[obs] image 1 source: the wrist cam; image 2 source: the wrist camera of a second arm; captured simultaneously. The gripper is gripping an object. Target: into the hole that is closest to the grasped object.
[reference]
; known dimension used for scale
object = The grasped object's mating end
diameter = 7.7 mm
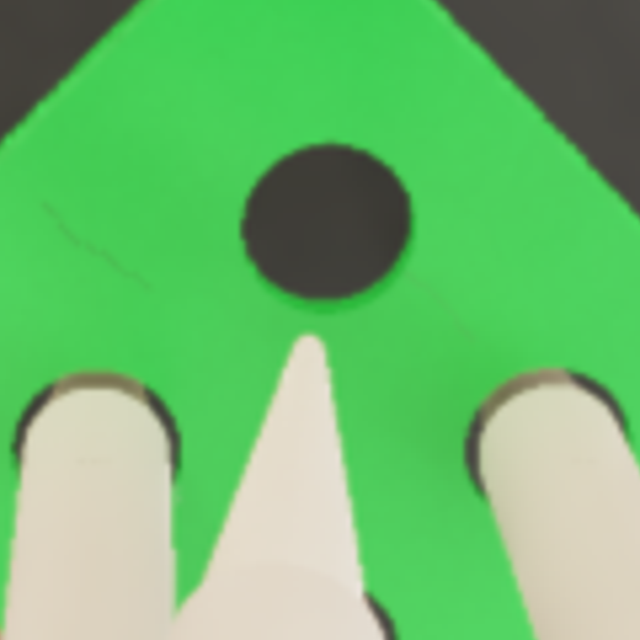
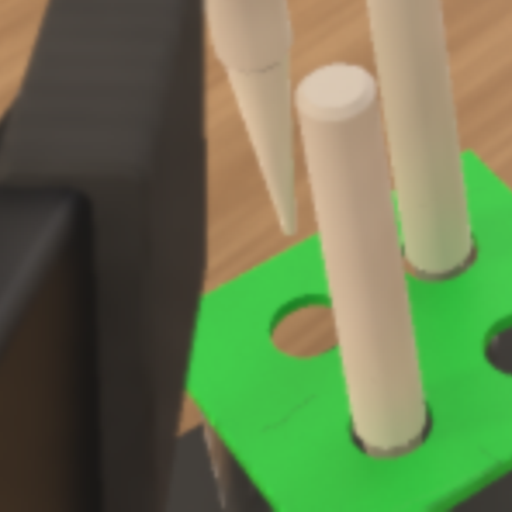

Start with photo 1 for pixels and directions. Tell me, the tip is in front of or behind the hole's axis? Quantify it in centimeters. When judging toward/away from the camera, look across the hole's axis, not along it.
0.0 cm

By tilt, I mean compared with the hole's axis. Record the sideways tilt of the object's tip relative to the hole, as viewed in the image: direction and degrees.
Right, 6.0°
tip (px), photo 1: (308, 350)
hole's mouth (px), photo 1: (328, 229)
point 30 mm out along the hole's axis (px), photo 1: (370, 401)
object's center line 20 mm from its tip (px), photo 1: (292, 508)
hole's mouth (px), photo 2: (309, 325)
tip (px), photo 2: (290, 230)
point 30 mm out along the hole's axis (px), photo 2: (278, 158)
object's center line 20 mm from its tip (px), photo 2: (269, 126)
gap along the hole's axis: 2.0 cm
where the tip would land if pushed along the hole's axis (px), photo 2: (310, 340)
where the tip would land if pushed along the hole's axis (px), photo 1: (288, 242)
